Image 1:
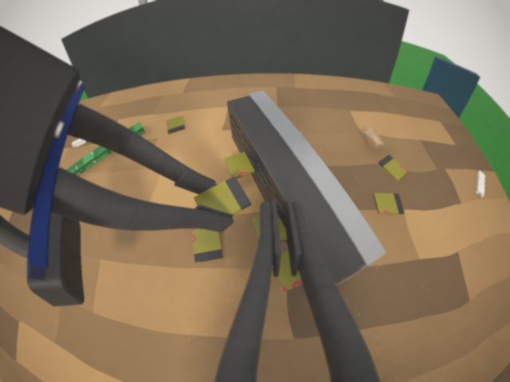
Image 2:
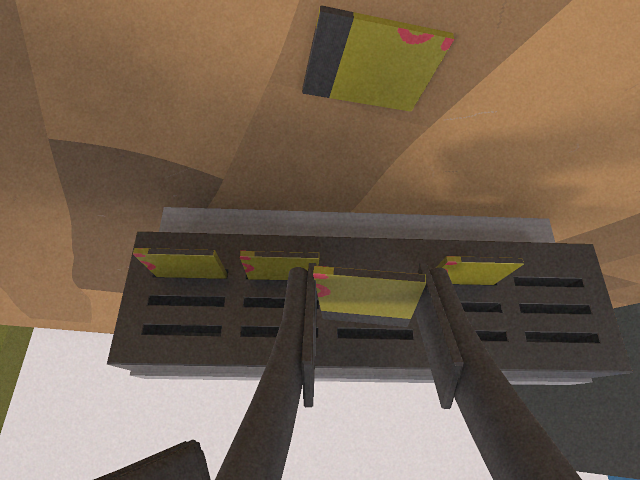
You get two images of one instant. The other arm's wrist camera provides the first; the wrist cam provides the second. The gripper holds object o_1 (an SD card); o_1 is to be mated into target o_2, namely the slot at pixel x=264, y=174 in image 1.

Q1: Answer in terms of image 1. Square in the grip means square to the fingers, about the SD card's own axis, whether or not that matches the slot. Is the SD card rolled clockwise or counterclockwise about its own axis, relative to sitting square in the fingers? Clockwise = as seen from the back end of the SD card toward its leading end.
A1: clockwise

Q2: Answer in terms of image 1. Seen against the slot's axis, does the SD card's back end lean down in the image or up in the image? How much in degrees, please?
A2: 8 degrees down

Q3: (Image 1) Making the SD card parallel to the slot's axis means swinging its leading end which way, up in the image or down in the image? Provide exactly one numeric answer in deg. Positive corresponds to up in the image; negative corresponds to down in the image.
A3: -8

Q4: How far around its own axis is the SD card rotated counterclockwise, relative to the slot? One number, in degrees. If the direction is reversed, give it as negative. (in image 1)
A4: -6

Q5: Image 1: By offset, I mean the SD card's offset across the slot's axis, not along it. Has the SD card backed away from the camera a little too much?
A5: No

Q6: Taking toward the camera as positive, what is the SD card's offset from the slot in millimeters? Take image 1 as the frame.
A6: 3.3 mm
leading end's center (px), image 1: (242, 189)
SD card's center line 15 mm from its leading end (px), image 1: (223, 200)
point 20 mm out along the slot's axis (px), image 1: (237, 183)
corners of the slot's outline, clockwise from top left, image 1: (257, 160), (271, 186), (271, 188), (257, 163)
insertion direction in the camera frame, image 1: [0.93, -0.33, 0.19]
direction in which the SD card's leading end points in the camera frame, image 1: [0.87, -0.46, 0.18]
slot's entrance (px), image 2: (375, 333)
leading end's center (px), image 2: (364, 319)
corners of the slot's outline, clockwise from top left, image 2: (337, 328), (412, 329), (413, 339), (337, 337)
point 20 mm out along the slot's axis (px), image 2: (388, 320)
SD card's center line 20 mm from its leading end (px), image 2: (367, 294)
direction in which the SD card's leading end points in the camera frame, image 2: [0.07, 0.49, 0.87]
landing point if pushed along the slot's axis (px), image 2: (356, 332)
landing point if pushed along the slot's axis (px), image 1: (267, 181)
